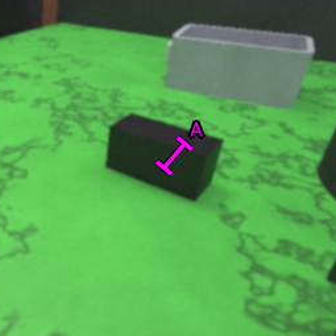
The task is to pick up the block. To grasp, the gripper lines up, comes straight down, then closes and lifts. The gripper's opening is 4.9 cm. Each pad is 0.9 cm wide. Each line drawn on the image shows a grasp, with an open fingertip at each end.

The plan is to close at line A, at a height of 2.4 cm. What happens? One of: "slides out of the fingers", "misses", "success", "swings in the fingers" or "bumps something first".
success
